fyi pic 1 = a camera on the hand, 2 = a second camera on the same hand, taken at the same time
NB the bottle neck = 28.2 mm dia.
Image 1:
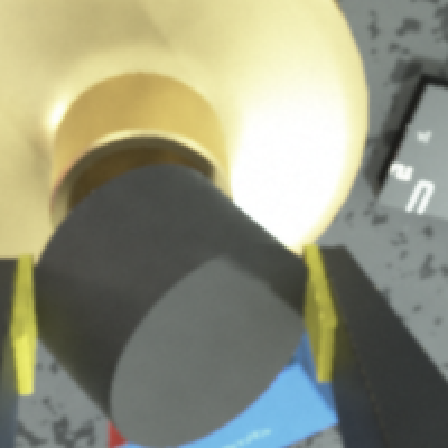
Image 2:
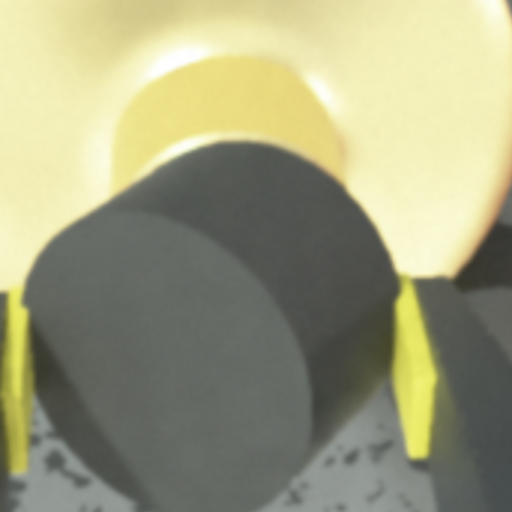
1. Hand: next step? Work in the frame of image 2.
Swing the gripped cap's tail end 32° to the right and 11° further from the camera, pivoting on its leading end. Shift the gripped cap 3 mm to the left and 1 mm further from the camera. Then push it straight on.

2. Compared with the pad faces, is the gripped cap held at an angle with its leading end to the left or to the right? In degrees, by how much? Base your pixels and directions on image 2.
right, 33°

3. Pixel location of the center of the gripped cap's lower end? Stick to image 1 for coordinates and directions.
(128, 264)

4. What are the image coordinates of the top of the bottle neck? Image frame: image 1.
(143, 214)

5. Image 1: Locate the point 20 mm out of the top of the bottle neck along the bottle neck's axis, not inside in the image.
(146, 291)

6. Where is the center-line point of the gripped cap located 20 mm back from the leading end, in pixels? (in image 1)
(210, 345)

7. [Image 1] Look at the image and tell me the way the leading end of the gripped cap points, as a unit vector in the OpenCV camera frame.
[-0.58, -0.54, 0.61]

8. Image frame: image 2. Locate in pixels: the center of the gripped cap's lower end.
(262, 286)

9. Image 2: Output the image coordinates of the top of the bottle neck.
(233, 244)

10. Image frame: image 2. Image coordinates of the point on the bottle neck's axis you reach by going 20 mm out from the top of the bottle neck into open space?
(244, 347)

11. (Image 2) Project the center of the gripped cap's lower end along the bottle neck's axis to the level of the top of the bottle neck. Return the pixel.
(255, 232)

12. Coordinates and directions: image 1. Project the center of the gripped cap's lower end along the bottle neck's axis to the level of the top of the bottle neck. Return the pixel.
(126, 223)

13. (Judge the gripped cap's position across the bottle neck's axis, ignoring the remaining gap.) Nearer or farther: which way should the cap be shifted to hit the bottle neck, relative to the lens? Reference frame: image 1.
Nearer

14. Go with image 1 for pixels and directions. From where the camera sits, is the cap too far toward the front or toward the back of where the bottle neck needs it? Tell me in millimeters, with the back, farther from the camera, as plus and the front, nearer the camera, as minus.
+2 mm
